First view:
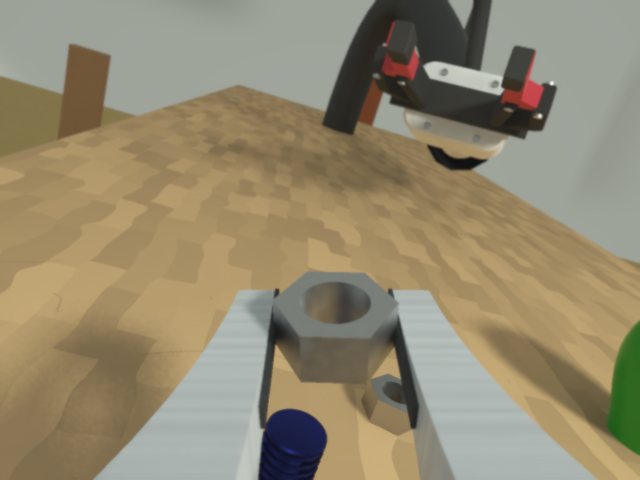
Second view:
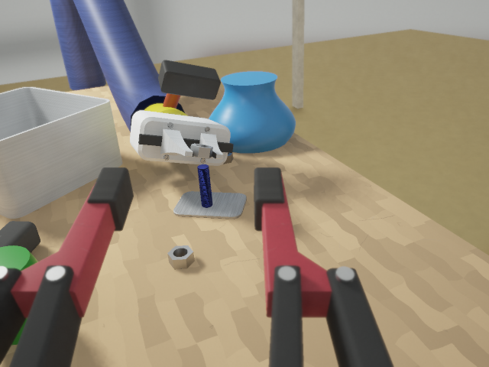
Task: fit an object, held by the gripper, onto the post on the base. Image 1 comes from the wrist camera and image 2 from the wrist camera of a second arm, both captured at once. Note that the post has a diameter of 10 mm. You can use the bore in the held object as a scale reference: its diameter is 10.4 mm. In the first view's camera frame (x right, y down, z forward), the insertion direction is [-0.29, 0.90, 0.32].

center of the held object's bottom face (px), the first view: x=334, y=346
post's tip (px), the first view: x=297, y=429
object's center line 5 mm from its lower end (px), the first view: x=335, y=320
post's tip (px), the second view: x=203, y=166
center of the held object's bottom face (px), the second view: x=200, y=156
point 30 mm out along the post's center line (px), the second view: x=199, y=132
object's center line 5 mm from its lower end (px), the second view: x=201, y=150
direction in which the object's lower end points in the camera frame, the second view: [-0.16, 0.96, 0.21]
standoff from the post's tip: 12 mm
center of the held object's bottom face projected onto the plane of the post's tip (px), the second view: x=202, y=169
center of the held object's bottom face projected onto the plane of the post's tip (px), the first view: x=312, y=408
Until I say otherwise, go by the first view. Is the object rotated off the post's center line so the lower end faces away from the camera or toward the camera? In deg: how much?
away, 13°
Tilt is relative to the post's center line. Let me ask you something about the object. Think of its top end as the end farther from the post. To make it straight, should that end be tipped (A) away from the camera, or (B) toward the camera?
A
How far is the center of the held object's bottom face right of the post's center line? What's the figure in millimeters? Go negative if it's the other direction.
+1
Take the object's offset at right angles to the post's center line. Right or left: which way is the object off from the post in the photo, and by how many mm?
Right, 1 mm
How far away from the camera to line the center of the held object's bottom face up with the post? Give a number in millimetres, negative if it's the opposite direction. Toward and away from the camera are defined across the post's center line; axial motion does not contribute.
-6
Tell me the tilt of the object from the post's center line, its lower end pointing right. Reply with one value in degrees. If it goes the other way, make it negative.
+14
